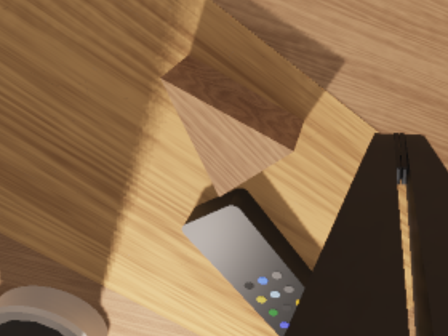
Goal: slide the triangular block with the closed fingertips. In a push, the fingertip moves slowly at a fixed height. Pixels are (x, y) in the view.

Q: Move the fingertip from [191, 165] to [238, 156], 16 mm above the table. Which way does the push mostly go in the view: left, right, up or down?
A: right

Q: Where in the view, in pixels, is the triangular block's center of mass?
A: [236, 129]

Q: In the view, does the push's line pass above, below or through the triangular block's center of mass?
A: Below it

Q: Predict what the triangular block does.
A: It slides, and turns counterclockwise by about 30° (seen from above).
